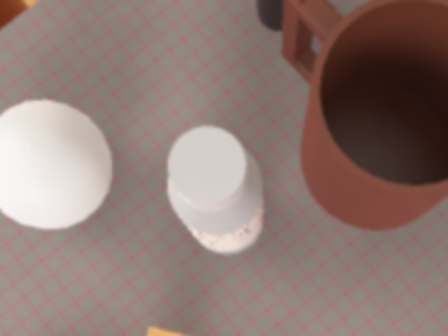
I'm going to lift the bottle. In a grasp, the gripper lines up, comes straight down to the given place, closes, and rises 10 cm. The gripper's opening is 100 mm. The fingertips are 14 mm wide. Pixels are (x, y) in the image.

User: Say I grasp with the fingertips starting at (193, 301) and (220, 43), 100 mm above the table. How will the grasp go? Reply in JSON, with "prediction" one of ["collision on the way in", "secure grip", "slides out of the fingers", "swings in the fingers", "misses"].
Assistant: {"prediction": "secure grip"}
